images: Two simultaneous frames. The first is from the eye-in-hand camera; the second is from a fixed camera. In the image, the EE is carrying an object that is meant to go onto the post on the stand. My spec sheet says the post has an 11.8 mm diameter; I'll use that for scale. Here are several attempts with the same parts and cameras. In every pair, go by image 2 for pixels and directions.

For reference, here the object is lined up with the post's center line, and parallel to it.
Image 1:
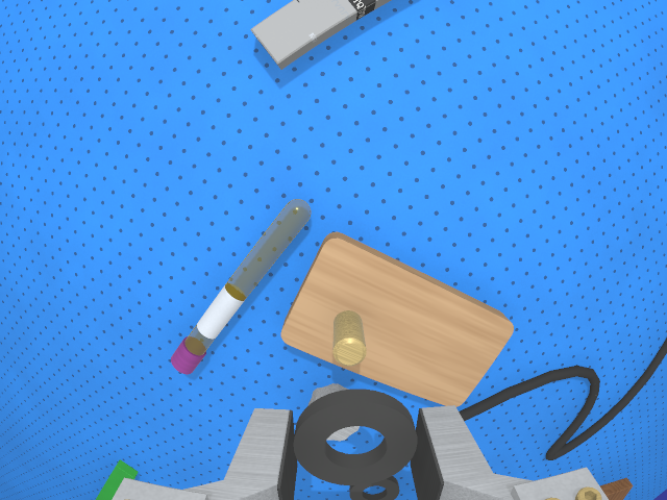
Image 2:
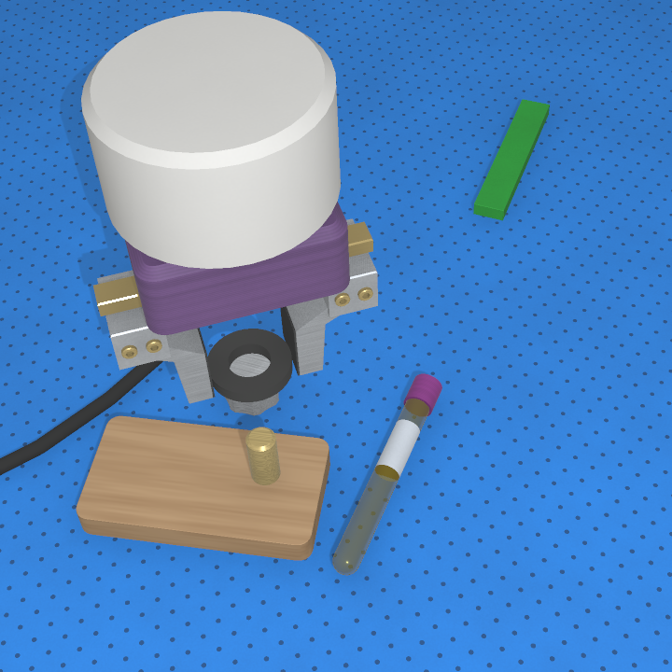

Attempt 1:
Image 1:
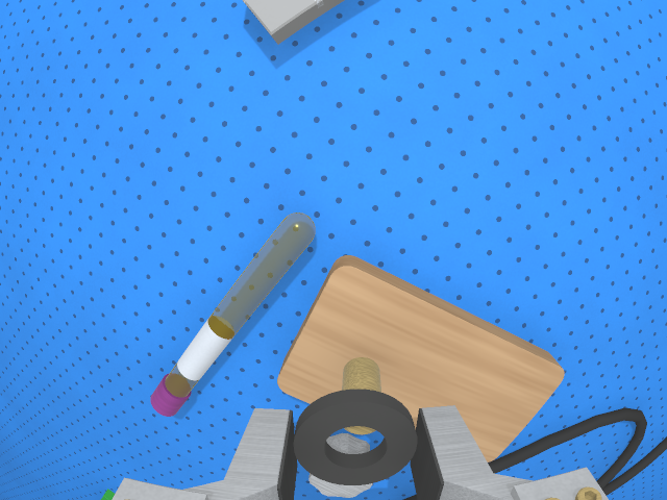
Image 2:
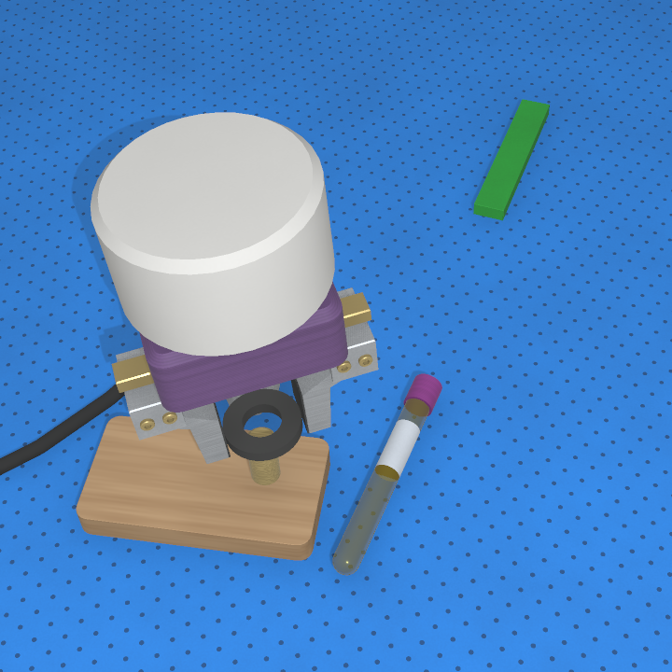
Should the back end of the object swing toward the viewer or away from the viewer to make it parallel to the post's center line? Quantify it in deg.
away, 0.5°
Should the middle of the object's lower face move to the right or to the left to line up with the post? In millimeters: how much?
left, 2 mm
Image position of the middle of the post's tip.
[260, 437]
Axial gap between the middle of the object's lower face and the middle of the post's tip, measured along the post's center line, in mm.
5 mm

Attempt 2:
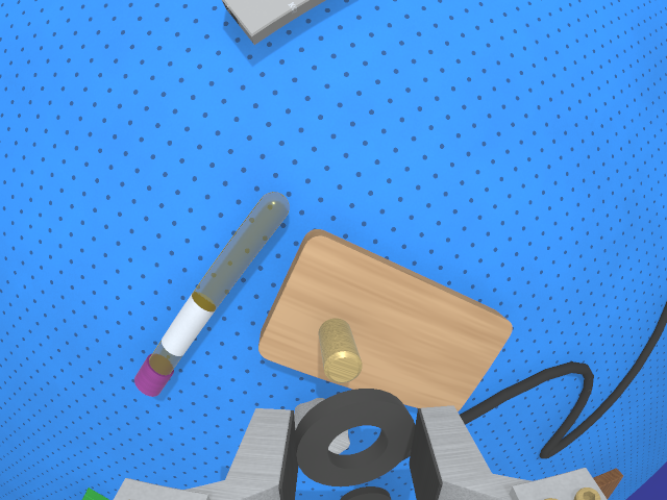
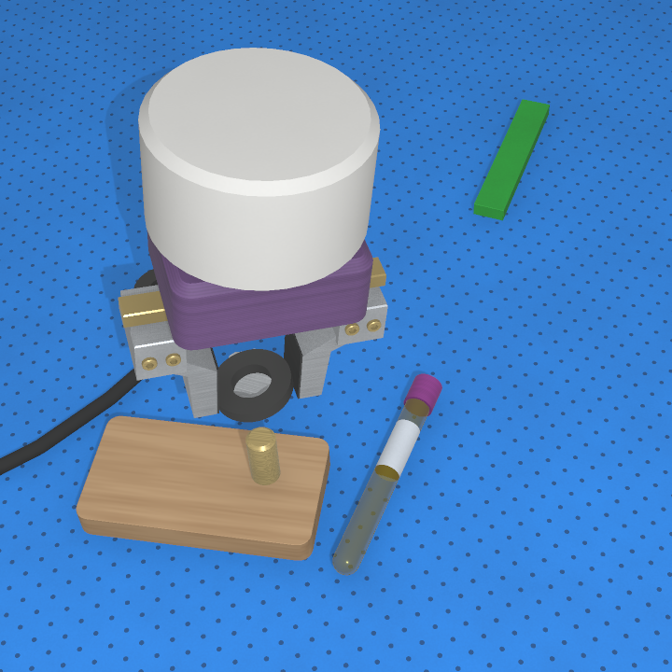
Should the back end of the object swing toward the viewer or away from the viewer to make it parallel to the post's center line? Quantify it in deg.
away, 0.7°
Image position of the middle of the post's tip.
[260, 437]
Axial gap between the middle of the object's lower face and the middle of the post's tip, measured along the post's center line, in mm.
23 mm
